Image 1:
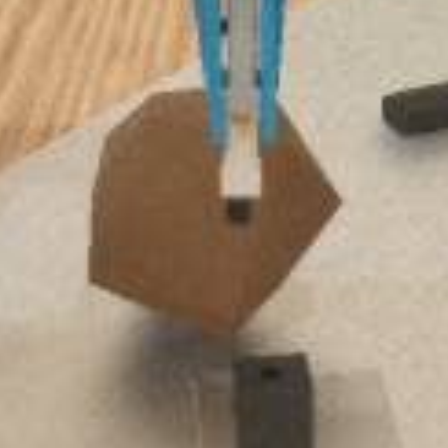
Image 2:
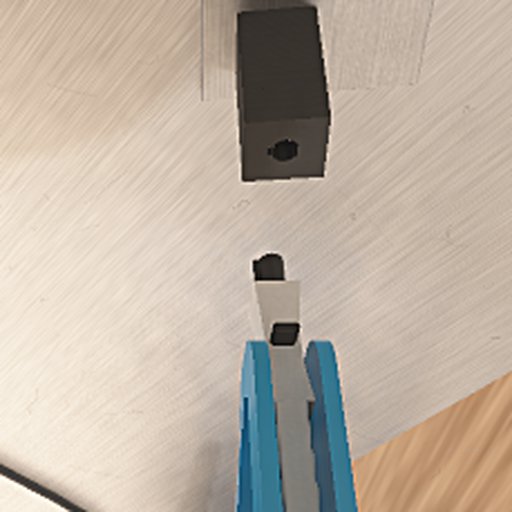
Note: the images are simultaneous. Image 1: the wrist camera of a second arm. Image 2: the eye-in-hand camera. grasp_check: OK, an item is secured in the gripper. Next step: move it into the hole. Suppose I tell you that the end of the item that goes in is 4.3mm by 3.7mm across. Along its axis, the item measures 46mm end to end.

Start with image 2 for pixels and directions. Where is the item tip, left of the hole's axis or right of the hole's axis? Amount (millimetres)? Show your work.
Tip at (270, 261), hole at (285, 150)
Gap along the axis ≈ 28.2 mm
Pushed straight in, it lands at (259, 129)
Its miss has a component of 23.5 px left
Scale that way ≈ 6.48 px/mm
Offset = 23.5 / 6.48 = 3.6 mm
Answer: left, 3.6 mm
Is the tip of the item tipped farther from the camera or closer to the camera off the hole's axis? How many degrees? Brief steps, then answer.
If it were straight, the item would be seen about 47° from end-on
It's seen about 50° from end-on
Its back end leans 50 - 47 = 3° farther from the camera, so its tip points closer to the camera
Answer: closer, 3°
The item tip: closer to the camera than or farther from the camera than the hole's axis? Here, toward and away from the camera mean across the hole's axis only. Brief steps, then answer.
Image 2: tip at (270, 261), hole at (285, 150)
Image 1: tip at (241, 220), hole at (272, 373)
Let g be the gap along the axis, d the offset away from image 2's camera, and s the offset to the right in image 2
s ≈ -3.6 mm
In image 2 it looks 14.8 mm out along the axis: 0.66 g + 0.75 d + 0.01 s = 14.8
In image 1 it looks 25.9 mm out along the axis: 0.84 g - 0.54 d + 0.11 s = 25.9
Solving: g = 28.1 mm, d = -5.0 mm
Answer: closer
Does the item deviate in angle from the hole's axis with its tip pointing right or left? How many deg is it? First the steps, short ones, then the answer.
Tip at (270, 261)
30 mm back along its center line: (289, 439)
If it were straight, that would be at (283, 434)
The difference has a component of 5.5 px right
At about 7.97 px/mm, that's 5.5 / 7.97 = 0.7 mm
Its back end leans asin(0.7 / 30) = 1° that way, so its tip points left
Answer: left, 1°
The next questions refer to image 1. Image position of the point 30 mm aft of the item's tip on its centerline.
(241, 58)
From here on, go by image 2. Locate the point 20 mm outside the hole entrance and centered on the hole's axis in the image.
(293, 241)
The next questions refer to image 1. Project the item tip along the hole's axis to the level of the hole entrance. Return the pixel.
(245, 361)
